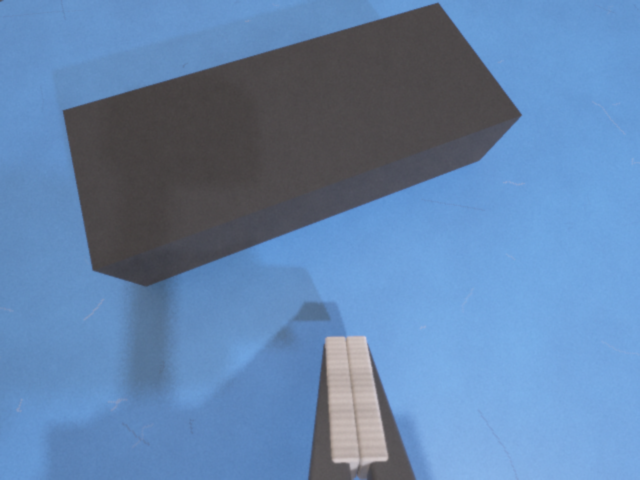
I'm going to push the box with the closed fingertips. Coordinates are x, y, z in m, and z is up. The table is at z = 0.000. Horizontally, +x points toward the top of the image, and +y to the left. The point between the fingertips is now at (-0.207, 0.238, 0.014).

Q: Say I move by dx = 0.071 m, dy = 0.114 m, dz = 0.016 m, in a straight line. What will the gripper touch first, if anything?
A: The box
